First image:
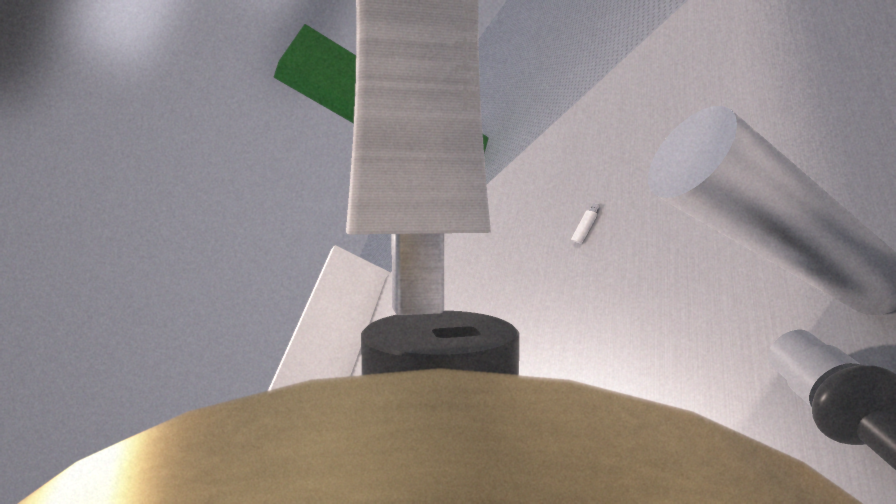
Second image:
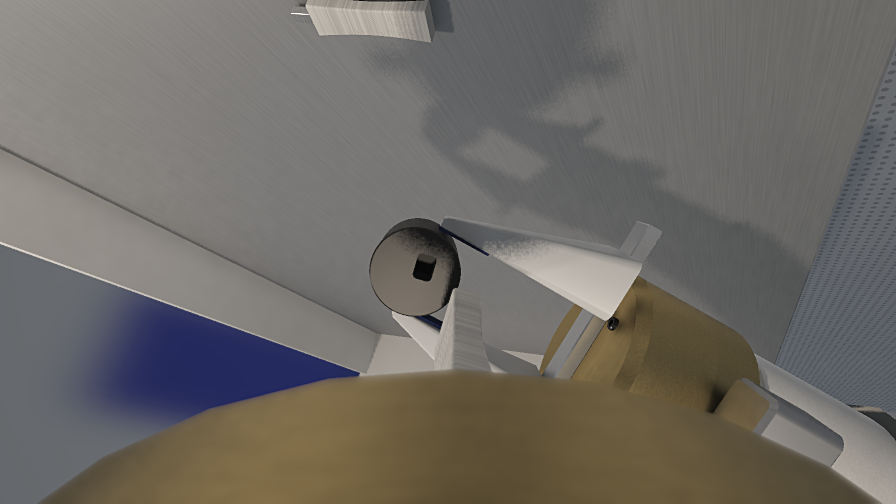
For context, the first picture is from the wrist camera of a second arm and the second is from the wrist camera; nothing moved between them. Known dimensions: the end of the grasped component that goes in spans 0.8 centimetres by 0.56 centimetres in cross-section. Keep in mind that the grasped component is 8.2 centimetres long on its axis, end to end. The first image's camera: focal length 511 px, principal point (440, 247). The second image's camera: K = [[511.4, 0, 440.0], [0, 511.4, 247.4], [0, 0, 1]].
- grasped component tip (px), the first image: (417, 310)
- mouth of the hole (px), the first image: (456, 332)
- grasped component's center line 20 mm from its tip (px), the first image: (417, 187)
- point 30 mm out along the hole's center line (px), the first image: (456, 178)
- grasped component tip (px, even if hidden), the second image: (457, 314)
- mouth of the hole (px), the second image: (424, 267)
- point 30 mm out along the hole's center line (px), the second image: (421, 289)
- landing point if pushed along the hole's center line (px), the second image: (456, 306)
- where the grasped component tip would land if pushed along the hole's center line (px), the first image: (418, 361)
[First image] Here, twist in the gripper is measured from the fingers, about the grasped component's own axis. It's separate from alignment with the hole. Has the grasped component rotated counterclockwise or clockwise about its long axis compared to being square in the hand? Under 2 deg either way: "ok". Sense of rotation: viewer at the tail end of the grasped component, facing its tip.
clockwise
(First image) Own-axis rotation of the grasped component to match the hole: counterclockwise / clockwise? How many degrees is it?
0 deg
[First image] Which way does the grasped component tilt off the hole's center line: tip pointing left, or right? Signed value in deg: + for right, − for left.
0
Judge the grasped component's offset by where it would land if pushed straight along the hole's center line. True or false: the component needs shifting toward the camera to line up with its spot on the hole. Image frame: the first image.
False
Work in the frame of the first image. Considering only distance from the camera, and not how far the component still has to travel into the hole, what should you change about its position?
Move it farther from the camera
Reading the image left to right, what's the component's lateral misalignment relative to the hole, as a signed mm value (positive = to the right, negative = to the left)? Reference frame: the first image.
-6.8 mm
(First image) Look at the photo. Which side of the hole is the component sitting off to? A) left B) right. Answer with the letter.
A
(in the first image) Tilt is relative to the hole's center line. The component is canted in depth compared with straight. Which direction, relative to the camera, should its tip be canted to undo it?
Away from the camera
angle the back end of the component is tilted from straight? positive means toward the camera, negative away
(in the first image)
-3°
